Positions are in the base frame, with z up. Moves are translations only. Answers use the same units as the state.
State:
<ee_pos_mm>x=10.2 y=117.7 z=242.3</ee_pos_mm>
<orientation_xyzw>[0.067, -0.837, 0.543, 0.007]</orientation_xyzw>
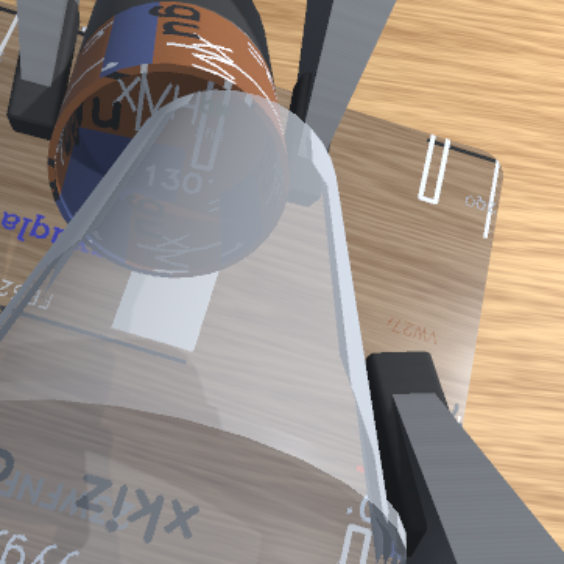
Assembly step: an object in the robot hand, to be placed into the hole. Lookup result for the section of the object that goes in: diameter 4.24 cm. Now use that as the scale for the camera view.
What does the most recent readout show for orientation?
[0.067, -0.837, 0.543, 0.007]
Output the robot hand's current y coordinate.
117.7 mm
